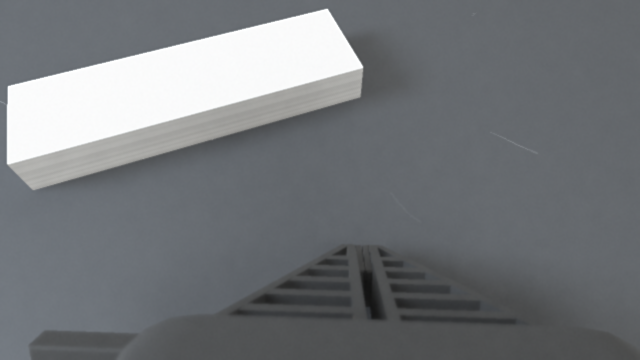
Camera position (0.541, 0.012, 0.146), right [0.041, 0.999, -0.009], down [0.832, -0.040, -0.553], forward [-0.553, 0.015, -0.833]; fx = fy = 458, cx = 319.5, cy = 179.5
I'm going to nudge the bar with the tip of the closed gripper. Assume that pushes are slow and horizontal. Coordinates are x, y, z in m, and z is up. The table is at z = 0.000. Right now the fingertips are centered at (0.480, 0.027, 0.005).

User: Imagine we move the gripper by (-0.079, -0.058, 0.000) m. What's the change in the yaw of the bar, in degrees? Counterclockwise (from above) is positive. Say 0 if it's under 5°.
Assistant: 9

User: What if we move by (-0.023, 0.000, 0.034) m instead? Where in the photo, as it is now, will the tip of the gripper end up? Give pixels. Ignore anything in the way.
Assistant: (361, 141)
